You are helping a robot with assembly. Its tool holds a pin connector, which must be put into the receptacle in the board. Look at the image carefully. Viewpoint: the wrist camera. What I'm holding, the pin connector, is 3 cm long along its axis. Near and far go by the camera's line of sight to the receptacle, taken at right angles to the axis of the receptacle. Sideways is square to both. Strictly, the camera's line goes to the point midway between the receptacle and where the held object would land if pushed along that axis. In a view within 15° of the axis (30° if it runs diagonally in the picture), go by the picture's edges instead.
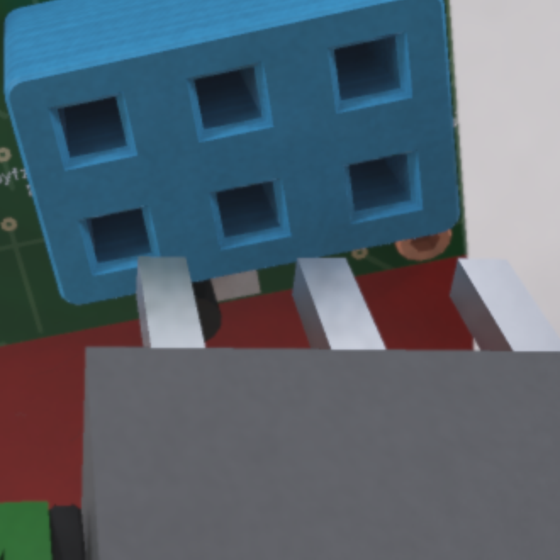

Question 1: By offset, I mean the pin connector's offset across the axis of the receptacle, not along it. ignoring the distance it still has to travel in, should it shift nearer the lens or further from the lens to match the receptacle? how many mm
nearer the lens, 9 mm
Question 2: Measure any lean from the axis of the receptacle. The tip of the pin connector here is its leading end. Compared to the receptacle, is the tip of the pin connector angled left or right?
Right.
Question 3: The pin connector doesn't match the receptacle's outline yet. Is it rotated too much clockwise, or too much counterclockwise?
It's rotated too much clockwise.
